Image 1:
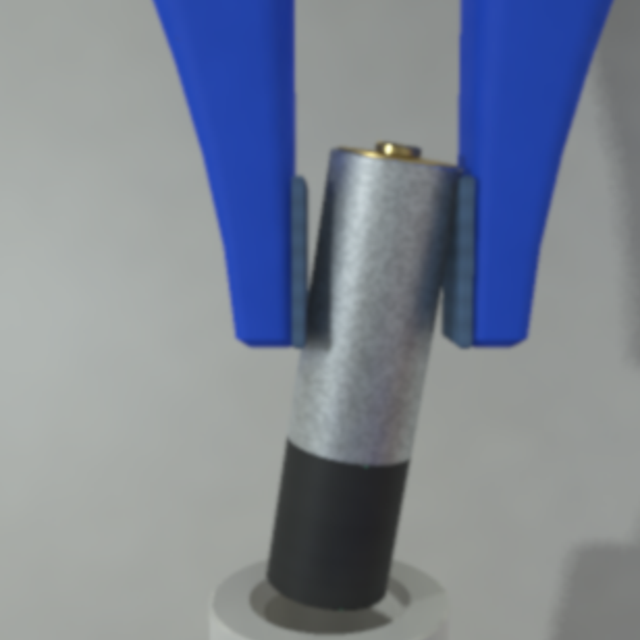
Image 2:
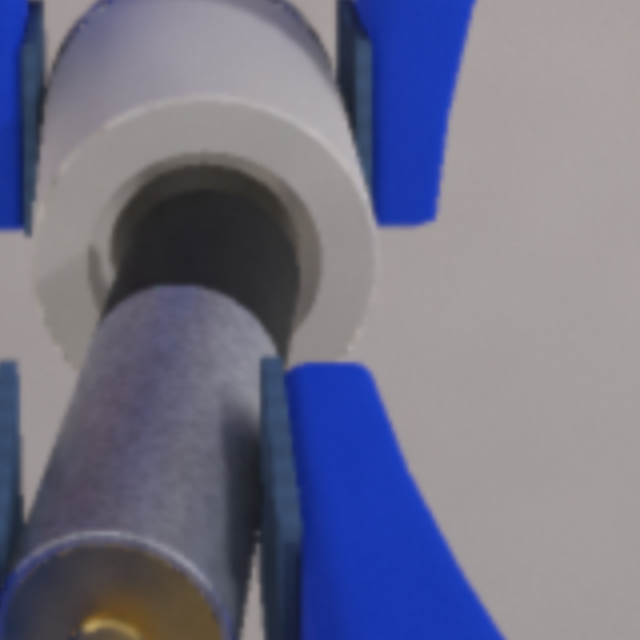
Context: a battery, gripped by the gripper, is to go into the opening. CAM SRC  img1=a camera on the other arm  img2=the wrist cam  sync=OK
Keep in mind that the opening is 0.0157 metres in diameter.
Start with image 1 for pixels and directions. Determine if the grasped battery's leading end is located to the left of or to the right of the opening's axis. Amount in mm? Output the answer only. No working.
0 mm
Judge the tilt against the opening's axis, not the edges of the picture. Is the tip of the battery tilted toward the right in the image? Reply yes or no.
no
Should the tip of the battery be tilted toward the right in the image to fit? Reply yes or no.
yes
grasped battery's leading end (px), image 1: (325, 585)
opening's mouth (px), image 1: (329, 597)
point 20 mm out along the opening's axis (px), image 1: (329, 434)
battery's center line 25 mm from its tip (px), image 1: (359, 381)
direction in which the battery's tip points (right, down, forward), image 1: [-0.15, 0.96, 0.25]
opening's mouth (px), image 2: (204, 263)
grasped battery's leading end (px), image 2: (211, 272)
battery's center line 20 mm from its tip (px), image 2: (179, 393)
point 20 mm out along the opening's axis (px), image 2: (215, 384)
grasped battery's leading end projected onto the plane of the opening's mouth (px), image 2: (210, 263)
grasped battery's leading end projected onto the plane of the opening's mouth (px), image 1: (325, 597)
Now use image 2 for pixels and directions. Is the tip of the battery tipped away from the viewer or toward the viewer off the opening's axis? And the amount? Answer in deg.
1° away
